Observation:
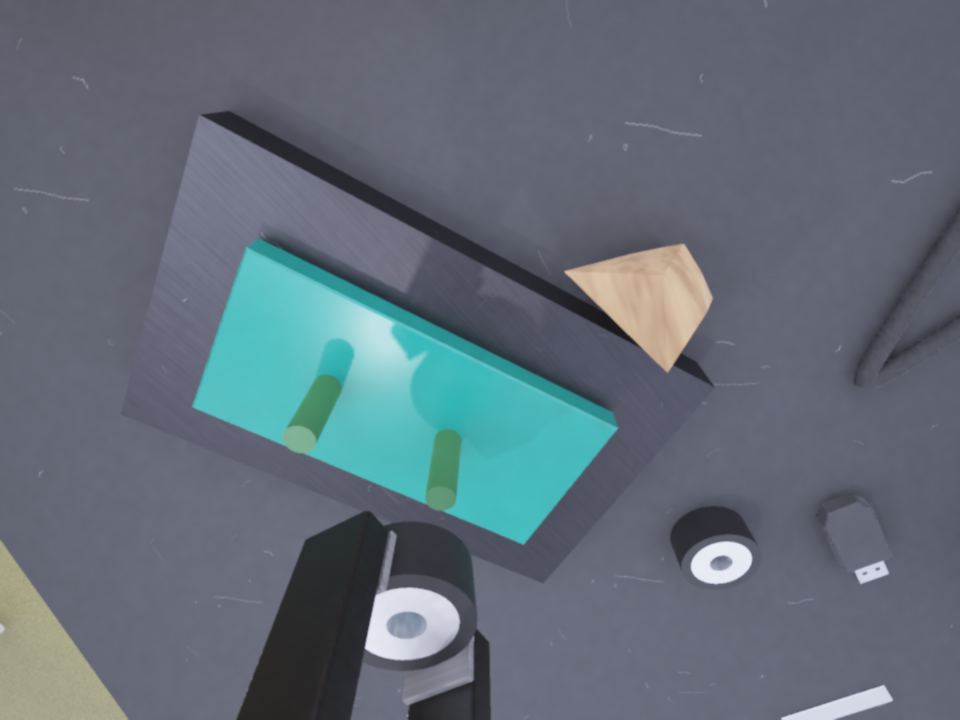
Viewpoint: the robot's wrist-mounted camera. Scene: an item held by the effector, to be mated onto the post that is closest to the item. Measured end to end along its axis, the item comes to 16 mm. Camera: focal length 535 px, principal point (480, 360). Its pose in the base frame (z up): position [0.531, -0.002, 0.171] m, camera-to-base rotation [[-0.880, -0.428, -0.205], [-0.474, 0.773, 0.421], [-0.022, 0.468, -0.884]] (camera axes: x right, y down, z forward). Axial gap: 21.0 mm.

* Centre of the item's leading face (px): (409, 567)
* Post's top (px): (440, 498)
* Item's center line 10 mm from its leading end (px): (407, 601)
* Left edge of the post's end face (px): (424, 496)
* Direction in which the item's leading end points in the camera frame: [-0.08, -0.44, 0.89]
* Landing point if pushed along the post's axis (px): (419, 507)

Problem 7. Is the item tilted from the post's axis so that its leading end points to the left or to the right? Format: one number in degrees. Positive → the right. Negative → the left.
-6

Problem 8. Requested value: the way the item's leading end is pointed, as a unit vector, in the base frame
[0.08, 0.07, -0.99]

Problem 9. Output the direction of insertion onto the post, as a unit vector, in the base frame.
[0.00, 0.00, -1.00]

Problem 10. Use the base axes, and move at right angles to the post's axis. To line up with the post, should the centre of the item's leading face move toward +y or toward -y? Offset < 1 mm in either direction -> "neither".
-y

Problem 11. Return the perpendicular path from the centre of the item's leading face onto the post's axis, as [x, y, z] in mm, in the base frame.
[-3.8, -5.9, 0.0]

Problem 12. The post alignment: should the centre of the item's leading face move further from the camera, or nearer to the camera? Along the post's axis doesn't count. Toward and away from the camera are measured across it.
Nearer

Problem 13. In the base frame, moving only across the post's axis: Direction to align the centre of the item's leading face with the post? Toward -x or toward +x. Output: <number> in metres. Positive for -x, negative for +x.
0.004

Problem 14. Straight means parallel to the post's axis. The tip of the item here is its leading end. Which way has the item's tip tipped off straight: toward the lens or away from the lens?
Away from the lens, by 2°.
